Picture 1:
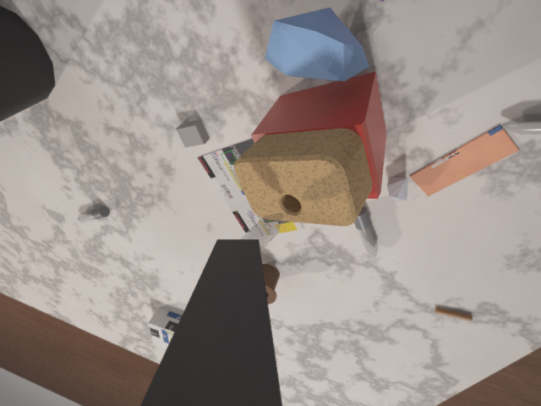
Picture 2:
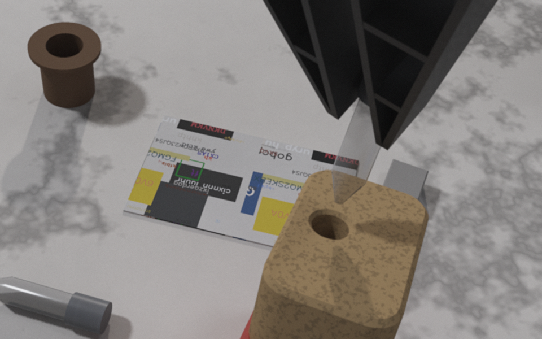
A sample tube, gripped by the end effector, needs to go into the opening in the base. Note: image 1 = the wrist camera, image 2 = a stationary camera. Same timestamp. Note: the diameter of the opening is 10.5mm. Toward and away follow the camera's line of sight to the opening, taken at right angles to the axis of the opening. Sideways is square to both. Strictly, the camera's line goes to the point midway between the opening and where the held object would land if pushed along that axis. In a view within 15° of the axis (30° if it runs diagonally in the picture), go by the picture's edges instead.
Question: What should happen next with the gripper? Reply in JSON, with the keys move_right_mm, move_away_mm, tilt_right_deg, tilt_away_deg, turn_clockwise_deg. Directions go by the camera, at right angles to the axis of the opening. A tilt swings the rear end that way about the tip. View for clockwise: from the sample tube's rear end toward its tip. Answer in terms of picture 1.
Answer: {"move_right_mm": 0.7, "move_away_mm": -0.3, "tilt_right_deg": 6, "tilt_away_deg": 0, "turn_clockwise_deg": 0}
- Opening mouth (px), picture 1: (289,205)
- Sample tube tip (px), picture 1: (280,214)
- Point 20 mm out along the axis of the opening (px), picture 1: (268,233)
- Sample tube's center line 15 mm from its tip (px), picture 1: (261,234)
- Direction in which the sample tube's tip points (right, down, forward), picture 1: [0.57, -0.54, 0.62]
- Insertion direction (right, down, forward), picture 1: [0.49, -0.61, 0.62]
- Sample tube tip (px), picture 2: (338,201)
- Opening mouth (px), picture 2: (331,224)
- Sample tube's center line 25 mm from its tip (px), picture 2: (370,123)
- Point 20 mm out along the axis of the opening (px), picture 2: (348,165)
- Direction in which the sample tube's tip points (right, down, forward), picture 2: [-0.27, 0.80, 0.54]
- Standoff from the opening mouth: 7.5 mm
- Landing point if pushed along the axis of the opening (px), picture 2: (332,222)
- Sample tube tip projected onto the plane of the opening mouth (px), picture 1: (288,204)

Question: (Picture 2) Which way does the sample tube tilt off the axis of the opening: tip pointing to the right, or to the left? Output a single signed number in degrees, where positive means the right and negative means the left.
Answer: -5

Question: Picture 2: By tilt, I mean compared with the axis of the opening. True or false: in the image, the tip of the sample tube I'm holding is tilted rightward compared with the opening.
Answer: False
